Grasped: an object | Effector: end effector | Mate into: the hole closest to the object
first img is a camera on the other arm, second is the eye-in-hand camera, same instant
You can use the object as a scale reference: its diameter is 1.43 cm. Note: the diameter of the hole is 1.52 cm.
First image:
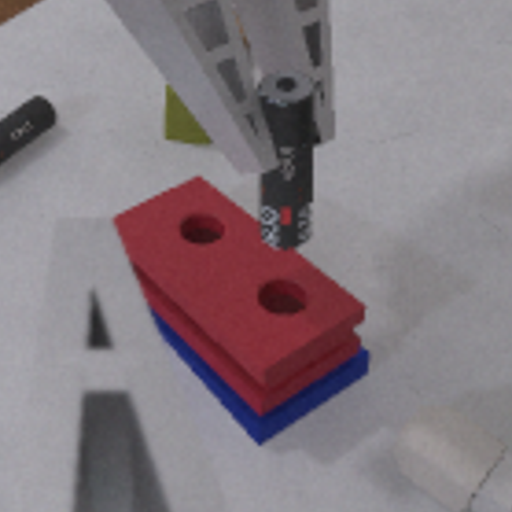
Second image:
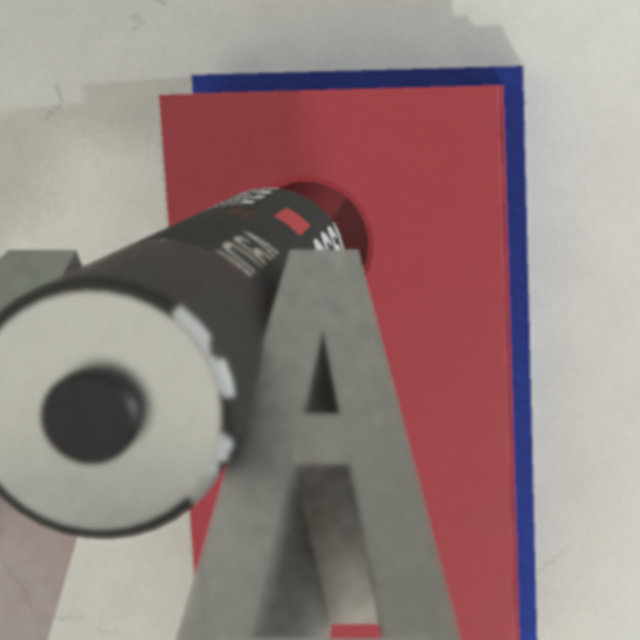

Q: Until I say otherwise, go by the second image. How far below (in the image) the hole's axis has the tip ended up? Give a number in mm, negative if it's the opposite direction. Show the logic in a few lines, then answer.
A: Tip at [271, 261], hole at [305, 243]
Gap along the axis ≈ 29.3 mm
Pushed straight in, it lands at [330, 223]
Its miss has a component of 19.7 px toward the top of the picture
Scale that way ≈ 8.09 px/mm
Offset = 19.7 / 8.09 = 2.4 mm
So: -2.4
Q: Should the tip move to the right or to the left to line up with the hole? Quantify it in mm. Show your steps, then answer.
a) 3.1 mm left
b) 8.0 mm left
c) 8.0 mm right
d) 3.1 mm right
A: Tip at [271, 261], hole at [305, 243]
Gap along the axis ≈ 29.3 mm
Pushed straight in, it lands at [330, 223]
Its miss has a component of 25.4 px to the right
Scale that way ≈ 8.13 px/mm
Offset = 25.4 / 8.13 = 3.1 mm
So: a
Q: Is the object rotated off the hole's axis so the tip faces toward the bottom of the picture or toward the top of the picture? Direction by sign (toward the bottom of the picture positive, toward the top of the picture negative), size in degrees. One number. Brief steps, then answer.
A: Tip at [271, 261]
50 mm back along its center line: [96, 412]
If it were straight, that would be at [36, 411]
The difference has a component of 1.3 px toward the bottom of the picture
At about 18.57 px/mm, that's 1.3 / 18.57 = 0.1 mm
Its back end leans asin(0.1 / 50) = 0° that way
So: 0
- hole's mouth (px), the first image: [283, 295]
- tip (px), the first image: [285, 232]
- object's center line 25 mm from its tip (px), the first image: [286, 164]
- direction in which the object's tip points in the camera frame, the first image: [0.09, 0.73, 0.67]
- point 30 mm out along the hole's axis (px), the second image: [238, 287]
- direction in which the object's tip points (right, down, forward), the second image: [-0.04, -0.15, 0.99]
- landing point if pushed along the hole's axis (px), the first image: [280, 304]
